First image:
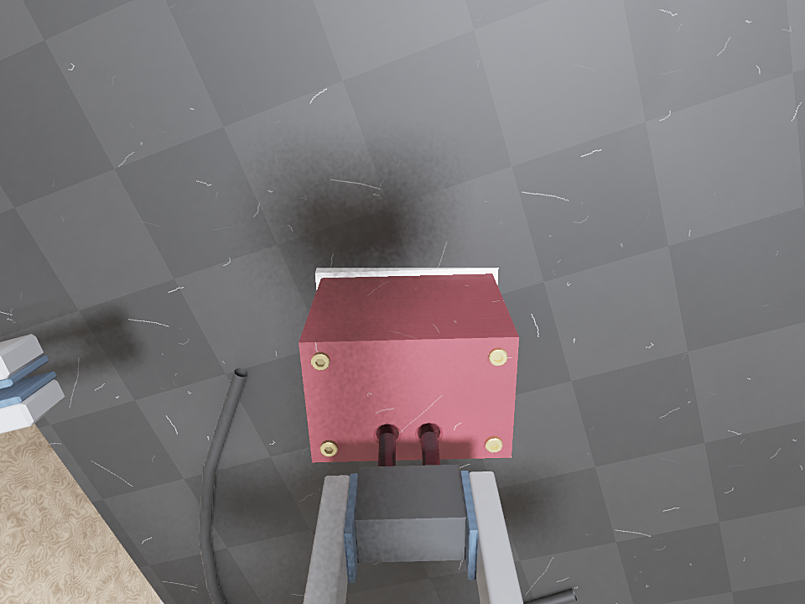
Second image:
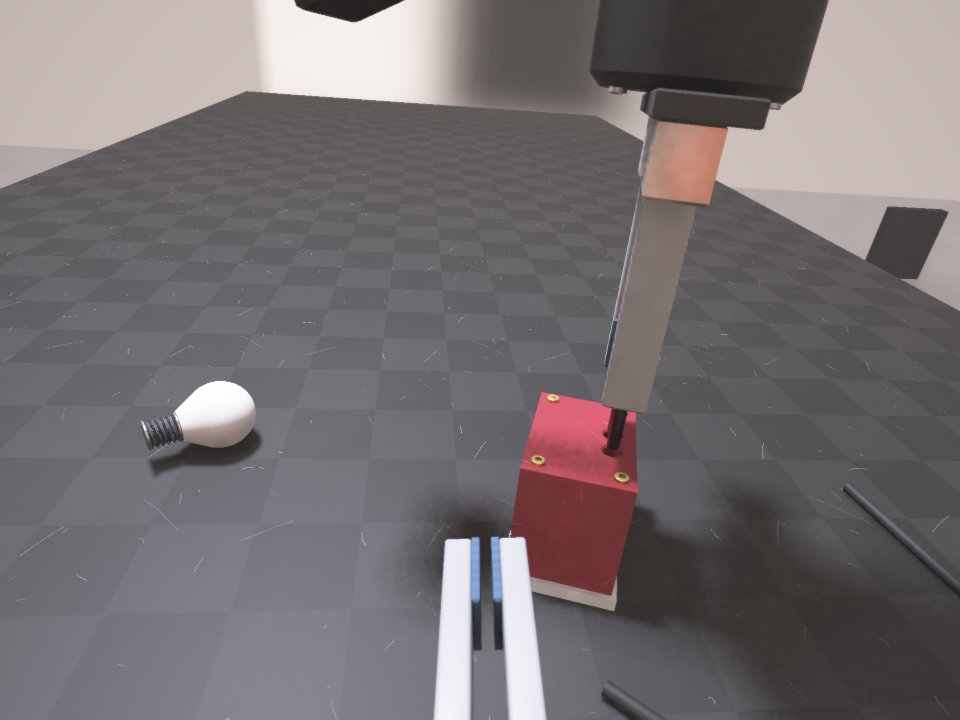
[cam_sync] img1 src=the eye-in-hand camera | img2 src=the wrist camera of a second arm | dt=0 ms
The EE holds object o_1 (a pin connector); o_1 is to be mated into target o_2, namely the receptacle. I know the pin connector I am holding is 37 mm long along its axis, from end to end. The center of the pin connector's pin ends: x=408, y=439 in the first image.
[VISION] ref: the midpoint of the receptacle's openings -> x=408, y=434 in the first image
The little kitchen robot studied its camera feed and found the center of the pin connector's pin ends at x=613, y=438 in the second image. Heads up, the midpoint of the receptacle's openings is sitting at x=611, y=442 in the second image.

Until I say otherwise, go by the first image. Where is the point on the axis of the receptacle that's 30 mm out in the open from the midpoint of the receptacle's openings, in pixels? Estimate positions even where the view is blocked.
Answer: x=409, y=511
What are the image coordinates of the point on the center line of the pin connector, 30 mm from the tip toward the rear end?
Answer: x=410, y=518
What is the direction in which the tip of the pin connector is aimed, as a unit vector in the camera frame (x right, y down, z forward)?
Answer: [-0.01, -0.41, 0.91]
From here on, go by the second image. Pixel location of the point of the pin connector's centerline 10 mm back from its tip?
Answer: x=618, y=415
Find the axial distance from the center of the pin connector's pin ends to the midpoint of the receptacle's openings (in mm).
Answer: 2.0 mm
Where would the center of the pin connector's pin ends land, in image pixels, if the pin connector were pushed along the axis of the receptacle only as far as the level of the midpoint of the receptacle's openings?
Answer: x=612, y=442
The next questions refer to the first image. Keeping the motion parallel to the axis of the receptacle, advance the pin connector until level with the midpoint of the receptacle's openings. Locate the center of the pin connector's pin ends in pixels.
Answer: x=408, y=434
